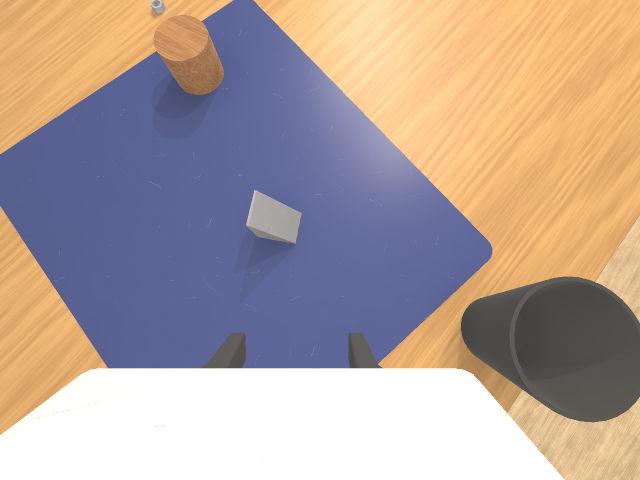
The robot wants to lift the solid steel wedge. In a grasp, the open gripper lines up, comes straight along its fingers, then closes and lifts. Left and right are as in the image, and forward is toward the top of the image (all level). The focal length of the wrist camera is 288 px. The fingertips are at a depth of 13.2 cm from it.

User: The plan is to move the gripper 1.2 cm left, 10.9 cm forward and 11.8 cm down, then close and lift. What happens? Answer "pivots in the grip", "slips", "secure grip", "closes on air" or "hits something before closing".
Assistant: hits something before closing
